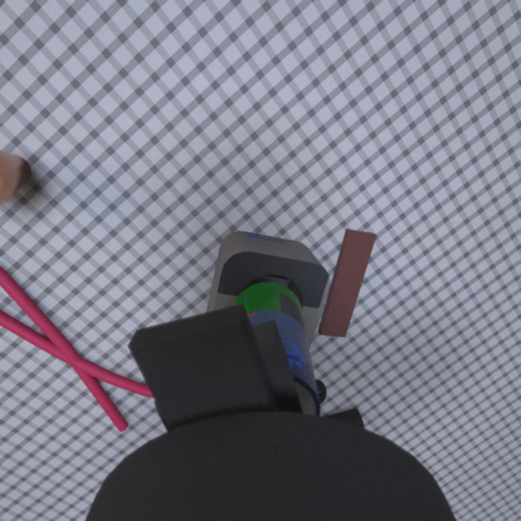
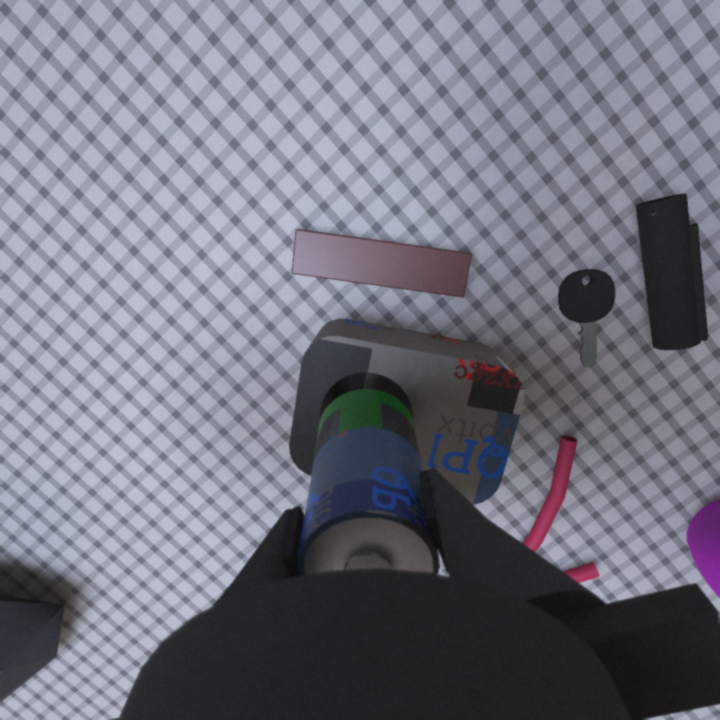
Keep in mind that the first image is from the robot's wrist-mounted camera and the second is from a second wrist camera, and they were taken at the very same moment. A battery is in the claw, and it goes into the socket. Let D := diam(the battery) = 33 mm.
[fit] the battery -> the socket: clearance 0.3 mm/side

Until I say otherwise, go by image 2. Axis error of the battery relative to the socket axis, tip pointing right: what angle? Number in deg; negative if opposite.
-3
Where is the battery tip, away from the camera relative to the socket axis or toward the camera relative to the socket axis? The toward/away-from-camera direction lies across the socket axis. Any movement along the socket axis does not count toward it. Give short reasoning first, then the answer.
Image 2: tip at [366, 431], socket at [366, 417]
Image 1: tip at [267, 312], socket at [270, 305]
Let g be the gap along the axis, d the offset away from image 2's camera, and s the offset to the right in image 2
s ≈ 0.7 mm
In image 2 it looks 4.8 mm out along the axis: 0.37 g + 0.93 d = 4.8
In image 1 it looks 2.8 mm out along the axis: 0.49 g - 0.38 d + 0.79 s = 2.8
Solving: g = 6.6 mm, d = 2.6 mm
Final answer: away
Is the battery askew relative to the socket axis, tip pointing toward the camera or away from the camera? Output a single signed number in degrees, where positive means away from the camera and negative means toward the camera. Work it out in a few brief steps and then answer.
If it were straight, the battery would be seen about 23° from end-on
It's seen about 31° from end-on
Its tail end leans 31 - 23 = 8° away from the camera, so its tip points toward the camera
Final answer: -8
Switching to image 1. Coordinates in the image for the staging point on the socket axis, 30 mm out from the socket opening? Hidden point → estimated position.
[281, 339]
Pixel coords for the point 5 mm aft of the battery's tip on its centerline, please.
[267, 318]
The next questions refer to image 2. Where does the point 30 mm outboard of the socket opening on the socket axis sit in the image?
[362, 454]
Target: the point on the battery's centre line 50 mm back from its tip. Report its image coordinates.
[368, 534]
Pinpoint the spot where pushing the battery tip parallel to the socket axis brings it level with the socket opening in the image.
[367, 424]
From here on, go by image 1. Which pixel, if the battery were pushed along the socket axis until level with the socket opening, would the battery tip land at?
[265, 306]
